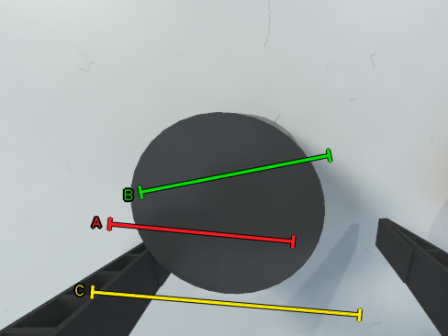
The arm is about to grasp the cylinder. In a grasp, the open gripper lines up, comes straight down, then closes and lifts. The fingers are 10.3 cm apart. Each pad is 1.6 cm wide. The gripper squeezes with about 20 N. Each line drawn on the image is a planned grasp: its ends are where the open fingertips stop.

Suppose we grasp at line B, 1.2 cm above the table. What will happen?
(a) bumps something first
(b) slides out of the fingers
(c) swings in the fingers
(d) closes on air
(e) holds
e
